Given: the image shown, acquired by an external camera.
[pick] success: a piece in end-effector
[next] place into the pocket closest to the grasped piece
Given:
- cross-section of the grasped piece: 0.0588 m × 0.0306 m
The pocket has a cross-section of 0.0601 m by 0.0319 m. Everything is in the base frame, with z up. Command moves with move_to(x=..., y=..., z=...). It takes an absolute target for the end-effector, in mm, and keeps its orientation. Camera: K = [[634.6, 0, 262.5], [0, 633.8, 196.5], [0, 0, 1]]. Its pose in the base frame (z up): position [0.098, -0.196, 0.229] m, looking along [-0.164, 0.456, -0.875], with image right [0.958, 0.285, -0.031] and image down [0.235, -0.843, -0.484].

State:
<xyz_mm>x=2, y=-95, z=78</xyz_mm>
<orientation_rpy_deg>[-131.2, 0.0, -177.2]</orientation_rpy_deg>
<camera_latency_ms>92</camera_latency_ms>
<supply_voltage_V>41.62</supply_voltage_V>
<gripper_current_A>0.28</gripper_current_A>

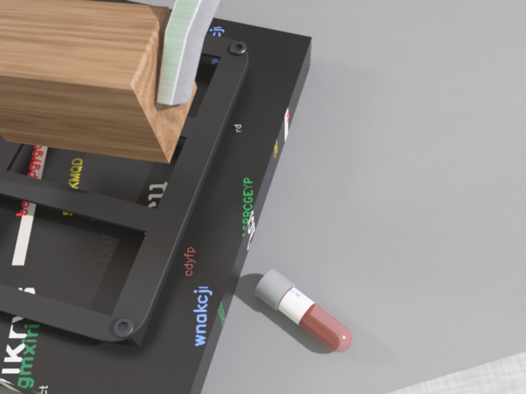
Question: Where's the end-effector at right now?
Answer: x=2, y=-95, z=78
